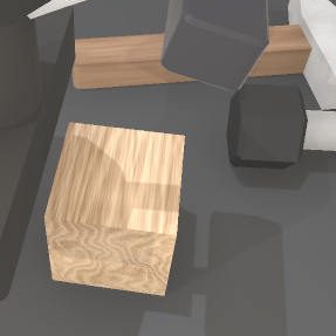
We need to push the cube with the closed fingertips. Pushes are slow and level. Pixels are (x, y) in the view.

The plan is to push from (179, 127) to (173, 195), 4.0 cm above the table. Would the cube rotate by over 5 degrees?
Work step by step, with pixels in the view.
In the view, it goes mostly down.
The center of mass is at (117, 209). Projected to the push's height, it's at (117, 198).
The push's line passes right of the center of mass.
Pushing down, right of the center of mass, turns it clockwise.
Answer: Yes.
